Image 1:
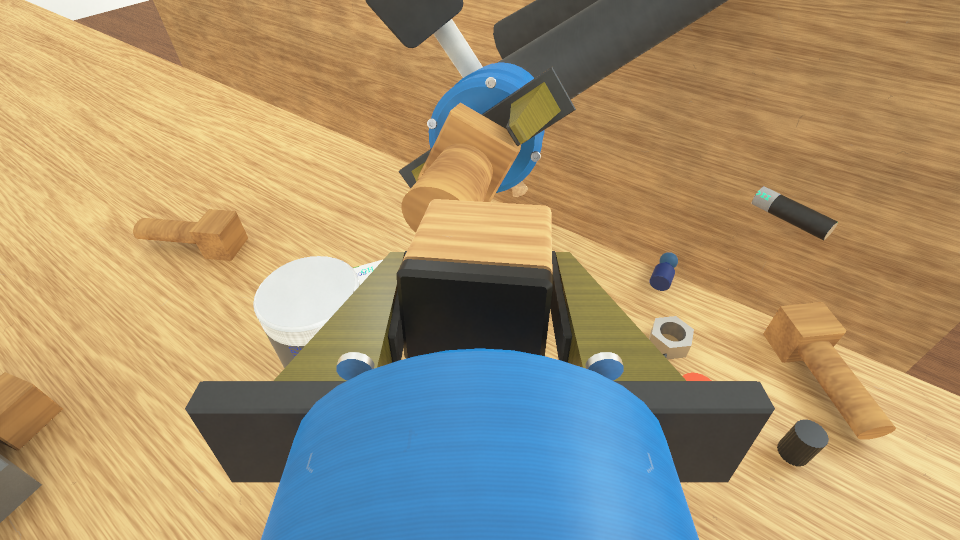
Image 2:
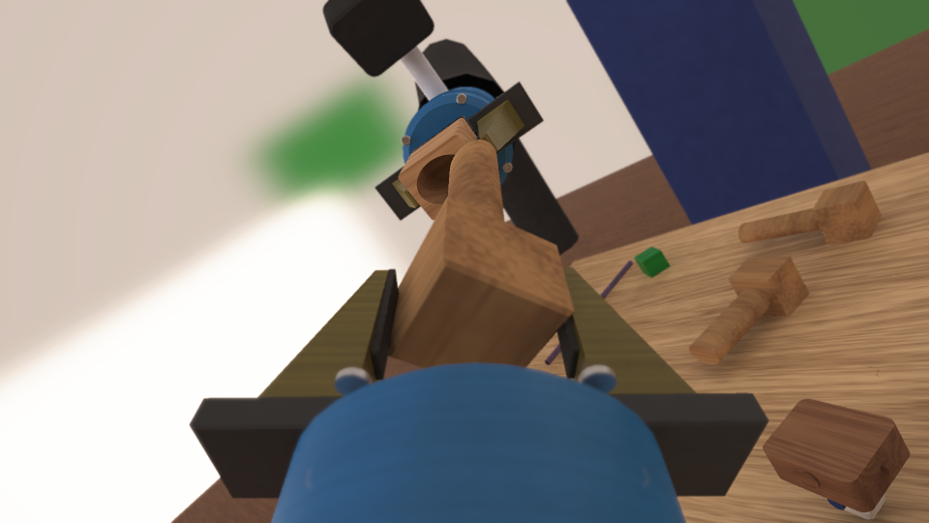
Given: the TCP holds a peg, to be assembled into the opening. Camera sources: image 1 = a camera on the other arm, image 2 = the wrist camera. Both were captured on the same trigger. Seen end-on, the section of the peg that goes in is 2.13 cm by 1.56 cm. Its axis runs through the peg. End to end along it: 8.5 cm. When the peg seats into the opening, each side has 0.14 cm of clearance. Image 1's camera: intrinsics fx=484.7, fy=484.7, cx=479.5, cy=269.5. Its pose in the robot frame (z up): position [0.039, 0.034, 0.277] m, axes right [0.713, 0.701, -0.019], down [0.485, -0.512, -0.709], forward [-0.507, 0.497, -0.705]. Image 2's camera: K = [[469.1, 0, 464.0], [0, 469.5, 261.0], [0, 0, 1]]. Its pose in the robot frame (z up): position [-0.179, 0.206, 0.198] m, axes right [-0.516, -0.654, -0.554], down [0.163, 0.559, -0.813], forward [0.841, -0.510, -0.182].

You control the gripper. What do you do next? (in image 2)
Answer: Tilt the peg's tail end 5° left and 5° closer to the camera, pivoting on its tip. Roll it 27° clockwise, as seen from its tail end. Shift the peg 9.1 mm left and 12.5 mm farther from the camera. Then guide it straight in.
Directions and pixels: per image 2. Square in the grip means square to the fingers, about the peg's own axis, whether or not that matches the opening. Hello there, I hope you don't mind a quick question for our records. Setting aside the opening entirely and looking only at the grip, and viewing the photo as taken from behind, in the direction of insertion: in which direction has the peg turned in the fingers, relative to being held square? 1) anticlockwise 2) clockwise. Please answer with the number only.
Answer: 2
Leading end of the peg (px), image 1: (437, 217)
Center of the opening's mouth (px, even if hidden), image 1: (488, 245)
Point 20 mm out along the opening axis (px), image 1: (495, 210)
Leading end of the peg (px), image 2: (473, 166)
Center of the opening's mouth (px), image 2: (444, 179)
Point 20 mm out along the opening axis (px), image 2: (437, 199)
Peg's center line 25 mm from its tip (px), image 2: (473, 200)
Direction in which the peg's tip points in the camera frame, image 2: [0.01, -0.59, 0.81]
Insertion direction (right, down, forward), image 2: [0.08, -0.50, 0.86]
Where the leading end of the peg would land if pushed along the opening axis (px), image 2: (475, 156)
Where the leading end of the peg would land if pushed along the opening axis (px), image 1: (428, 238)
